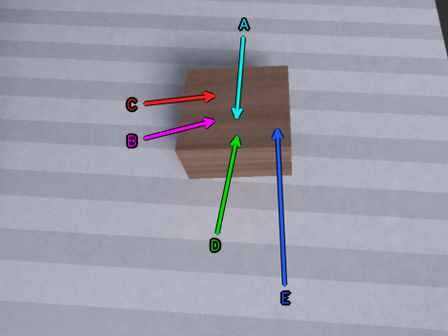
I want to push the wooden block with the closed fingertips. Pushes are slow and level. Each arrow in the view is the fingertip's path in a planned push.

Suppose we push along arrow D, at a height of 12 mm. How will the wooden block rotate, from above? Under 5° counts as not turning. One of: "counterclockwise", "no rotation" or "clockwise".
no rotation

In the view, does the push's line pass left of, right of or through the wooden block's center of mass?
Through it
